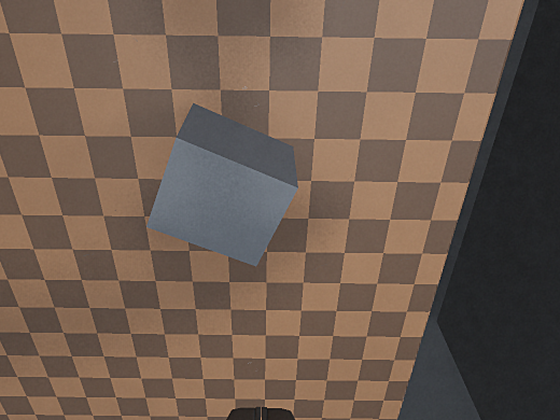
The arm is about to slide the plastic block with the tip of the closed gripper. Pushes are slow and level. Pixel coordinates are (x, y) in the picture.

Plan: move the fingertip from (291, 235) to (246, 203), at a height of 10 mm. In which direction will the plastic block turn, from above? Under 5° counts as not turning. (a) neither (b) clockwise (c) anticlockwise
b
